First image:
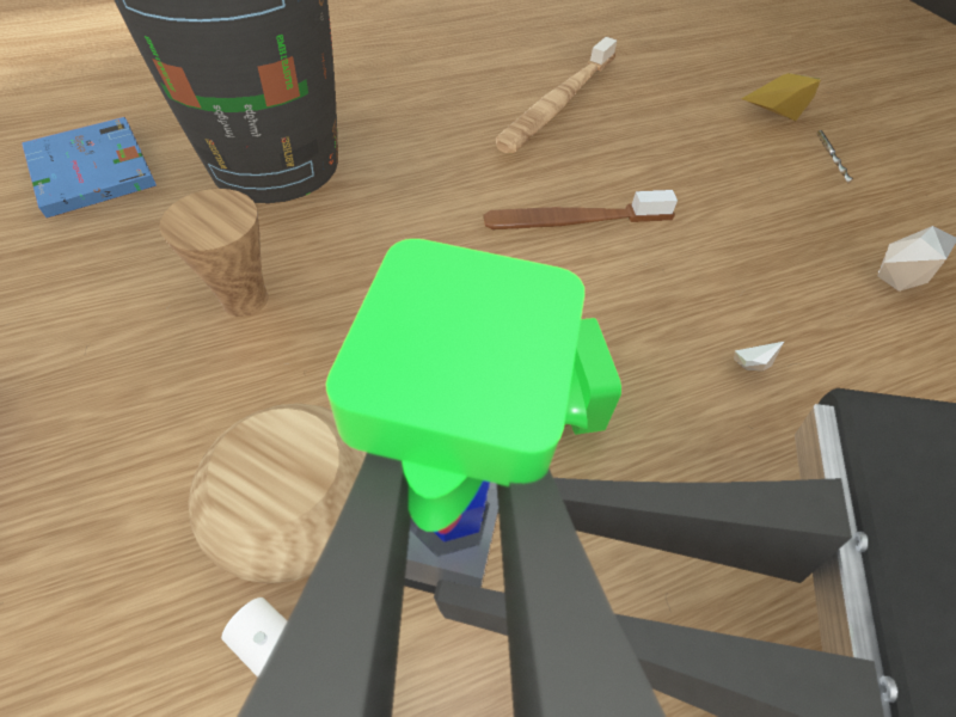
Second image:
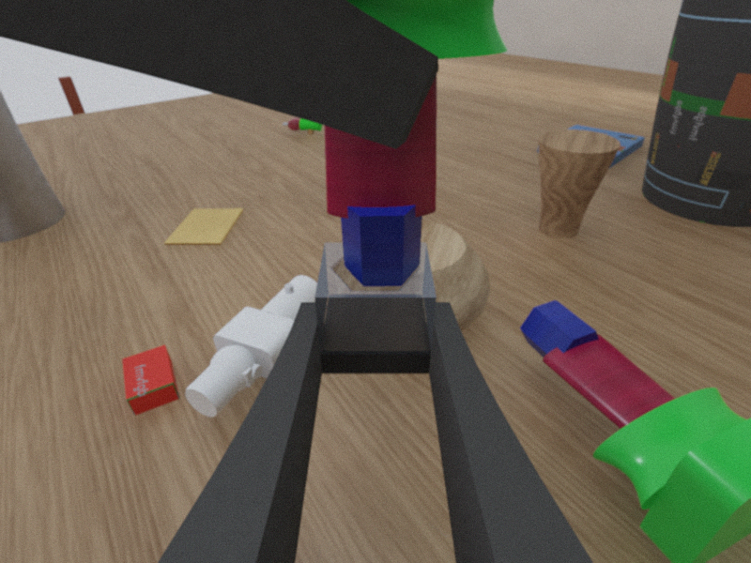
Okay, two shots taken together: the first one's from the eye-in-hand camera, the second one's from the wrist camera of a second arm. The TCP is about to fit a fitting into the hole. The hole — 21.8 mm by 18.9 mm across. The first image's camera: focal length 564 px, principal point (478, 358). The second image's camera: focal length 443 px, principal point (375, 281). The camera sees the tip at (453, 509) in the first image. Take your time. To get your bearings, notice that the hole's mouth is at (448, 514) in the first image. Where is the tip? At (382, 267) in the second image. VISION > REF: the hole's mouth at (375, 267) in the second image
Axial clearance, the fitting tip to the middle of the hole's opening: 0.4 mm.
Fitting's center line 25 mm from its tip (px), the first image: (456, 468)
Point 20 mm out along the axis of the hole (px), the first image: (449, 482)
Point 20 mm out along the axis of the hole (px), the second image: (375, 193)
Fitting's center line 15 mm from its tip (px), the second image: (381, 214)
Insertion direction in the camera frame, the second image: [0.00, 0.82, 0.58]
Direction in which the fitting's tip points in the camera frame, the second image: [0.02, 0.81, 0.59]
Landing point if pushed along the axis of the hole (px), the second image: (382, 269)
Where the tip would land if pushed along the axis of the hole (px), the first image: (453, 509)
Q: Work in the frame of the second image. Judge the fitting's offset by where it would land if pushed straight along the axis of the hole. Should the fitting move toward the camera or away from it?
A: away
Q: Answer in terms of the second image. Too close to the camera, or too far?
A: Too close.
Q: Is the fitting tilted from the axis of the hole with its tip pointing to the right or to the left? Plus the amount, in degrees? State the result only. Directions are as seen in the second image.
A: 1° right
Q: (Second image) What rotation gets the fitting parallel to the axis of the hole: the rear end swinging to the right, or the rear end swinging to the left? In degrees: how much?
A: 1° right
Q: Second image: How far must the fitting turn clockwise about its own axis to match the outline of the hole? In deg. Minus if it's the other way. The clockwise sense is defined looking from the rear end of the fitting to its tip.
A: 0
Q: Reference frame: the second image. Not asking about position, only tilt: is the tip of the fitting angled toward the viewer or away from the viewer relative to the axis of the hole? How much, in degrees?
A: 1° away
